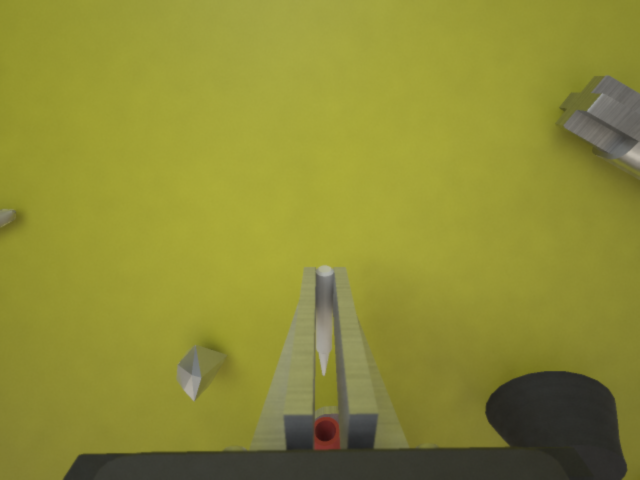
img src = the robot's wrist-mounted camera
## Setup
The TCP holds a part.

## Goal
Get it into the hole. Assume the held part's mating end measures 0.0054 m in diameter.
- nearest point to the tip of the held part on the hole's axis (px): (321, 396)
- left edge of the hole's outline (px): (314, 432)
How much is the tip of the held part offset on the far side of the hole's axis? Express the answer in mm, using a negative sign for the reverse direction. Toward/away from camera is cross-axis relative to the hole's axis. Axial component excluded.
11
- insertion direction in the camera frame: [0.07, 0.92, 0.38]
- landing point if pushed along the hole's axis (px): (327, 407)
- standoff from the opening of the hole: 22 mm
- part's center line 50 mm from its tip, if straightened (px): (314, 283)
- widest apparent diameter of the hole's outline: 22 px
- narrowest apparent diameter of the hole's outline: 21 px
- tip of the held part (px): (323, 374)
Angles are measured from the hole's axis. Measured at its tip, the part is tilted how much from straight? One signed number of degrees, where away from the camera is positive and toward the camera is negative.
+4°
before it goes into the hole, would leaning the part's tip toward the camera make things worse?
no
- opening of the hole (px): (325, 430)
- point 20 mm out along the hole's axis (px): (322, 399)
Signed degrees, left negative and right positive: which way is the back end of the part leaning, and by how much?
+4°
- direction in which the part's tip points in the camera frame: [-0.01, 0.90, 0.44]
